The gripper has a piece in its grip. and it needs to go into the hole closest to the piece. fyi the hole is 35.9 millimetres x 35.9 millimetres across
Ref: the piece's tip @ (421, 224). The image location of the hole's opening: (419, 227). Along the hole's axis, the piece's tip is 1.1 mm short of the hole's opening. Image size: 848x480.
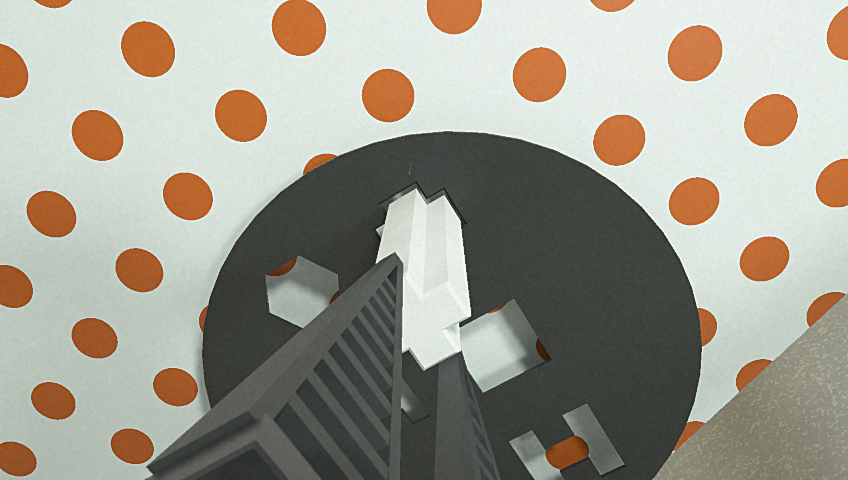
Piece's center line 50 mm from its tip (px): (419, 268)
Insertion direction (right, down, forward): [0.01, -0.34, 0.94]
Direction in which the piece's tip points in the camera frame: [0.02, -0.34, 0.94]
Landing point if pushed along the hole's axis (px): (421, 224)
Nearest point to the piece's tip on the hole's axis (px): (419, 228)
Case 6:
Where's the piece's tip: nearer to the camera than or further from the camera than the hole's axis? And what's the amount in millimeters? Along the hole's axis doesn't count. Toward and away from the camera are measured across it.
Nearer, 2 mm
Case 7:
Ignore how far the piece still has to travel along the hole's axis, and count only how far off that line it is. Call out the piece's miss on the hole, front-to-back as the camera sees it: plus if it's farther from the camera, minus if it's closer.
-2 mm
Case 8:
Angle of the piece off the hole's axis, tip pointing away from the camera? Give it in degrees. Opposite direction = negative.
0
